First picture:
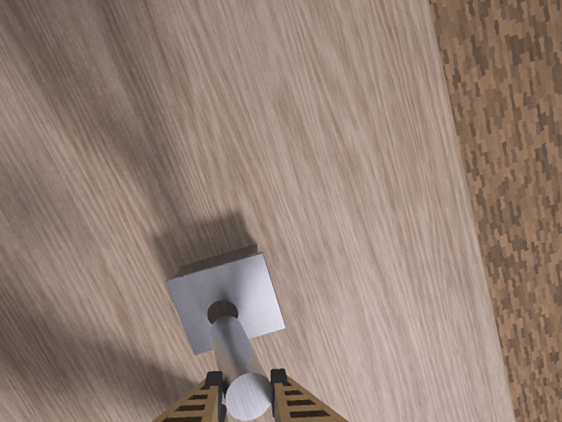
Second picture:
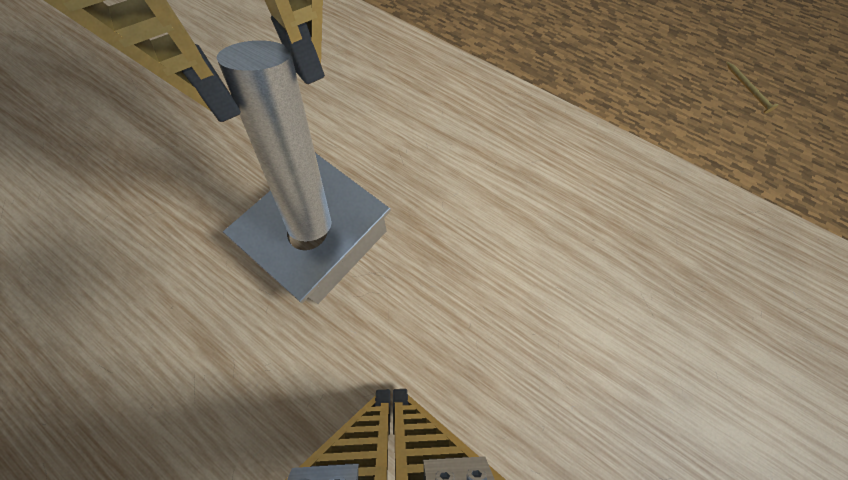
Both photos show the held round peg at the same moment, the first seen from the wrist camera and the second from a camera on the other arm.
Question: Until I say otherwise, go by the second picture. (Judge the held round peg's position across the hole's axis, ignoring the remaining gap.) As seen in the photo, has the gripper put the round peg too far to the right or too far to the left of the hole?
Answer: It has put it too far to the right.
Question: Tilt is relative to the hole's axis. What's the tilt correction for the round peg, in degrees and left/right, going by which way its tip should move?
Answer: 2° right
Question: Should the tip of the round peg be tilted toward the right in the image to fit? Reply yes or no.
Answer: yes
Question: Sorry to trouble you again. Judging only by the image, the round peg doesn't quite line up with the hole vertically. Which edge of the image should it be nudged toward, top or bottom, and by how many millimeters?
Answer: Top, 2.0 mm
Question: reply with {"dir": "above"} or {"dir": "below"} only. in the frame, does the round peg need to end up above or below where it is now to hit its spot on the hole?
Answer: {"dir": "above"}
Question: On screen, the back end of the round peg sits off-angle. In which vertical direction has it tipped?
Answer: Up
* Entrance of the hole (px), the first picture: (222, 314)
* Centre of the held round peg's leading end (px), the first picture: (226, 331)
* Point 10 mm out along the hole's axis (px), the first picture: (221, 323)
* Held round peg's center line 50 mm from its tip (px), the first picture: (241, 373)
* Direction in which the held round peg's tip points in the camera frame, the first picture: [-0.28, -0.03, 0.96]
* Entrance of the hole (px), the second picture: (307, 231)
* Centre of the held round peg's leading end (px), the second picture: (309, 224)
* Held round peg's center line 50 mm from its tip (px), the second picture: (275, 119)
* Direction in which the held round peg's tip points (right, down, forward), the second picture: [-0.06, 0.62, 0.78]
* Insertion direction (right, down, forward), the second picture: [-0.02, 0.39, 0.92]
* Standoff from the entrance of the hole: 12.1 mm
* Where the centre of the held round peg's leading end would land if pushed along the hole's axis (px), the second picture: (317, 235)
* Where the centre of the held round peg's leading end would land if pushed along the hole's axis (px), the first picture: (227, 320)
